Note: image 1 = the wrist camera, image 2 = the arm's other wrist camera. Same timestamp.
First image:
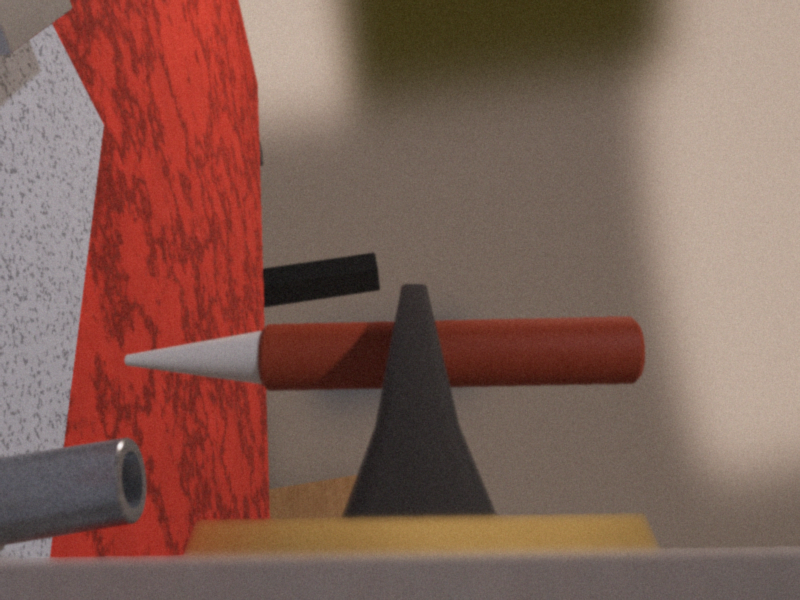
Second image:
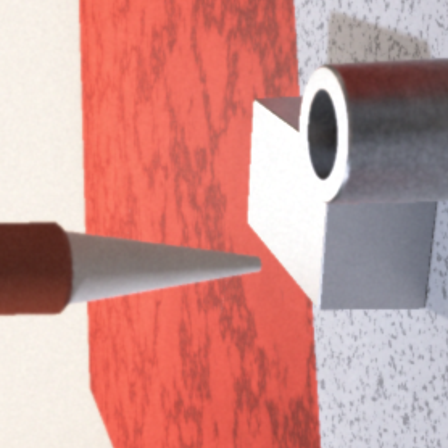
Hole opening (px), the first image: (132, 479)
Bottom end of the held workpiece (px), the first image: (126, 360)
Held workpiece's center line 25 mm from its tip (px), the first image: (255, 357)
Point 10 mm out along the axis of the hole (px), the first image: (183, 471)
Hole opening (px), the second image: (321, 134)
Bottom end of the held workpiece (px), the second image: (258, 263)
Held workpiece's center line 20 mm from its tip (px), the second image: (111, 266)
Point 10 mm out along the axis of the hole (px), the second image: (232, 138)
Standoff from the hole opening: 3.2 mm
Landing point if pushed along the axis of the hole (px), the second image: (283, 263)
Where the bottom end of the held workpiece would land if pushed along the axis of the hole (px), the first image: (110, 362)

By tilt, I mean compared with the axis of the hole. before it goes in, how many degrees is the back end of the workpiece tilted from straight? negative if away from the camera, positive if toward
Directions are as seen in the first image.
+4°

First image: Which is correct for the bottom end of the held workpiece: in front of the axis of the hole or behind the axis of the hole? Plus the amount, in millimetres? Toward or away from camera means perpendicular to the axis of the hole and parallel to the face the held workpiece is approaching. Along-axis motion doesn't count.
In front, 5.3 mm

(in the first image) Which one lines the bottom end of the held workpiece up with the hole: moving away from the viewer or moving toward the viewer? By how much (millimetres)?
Away, 5.3 mm

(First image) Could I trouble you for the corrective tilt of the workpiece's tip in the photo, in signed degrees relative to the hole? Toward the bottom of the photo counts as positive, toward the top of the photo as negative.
+8°

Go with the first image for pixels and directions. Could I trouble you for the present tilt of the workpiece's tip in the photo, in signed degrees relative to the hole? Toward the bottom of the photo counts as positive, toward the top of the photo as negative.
-8°
